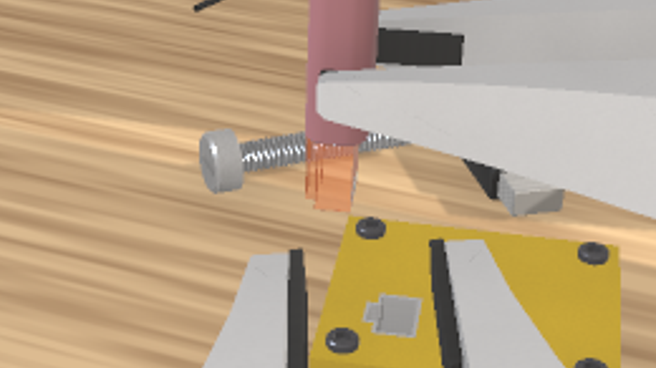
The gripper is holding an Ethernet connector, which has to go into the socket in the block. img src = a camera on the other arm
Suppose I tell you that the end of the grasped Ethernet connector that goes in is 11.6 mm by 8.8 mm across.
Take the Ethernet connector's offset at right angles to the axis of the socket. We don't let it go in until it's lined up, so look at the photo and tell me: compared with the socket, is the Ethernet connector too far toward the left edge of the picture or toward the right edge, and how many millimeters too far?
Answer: Toward the left edge, 13 mm
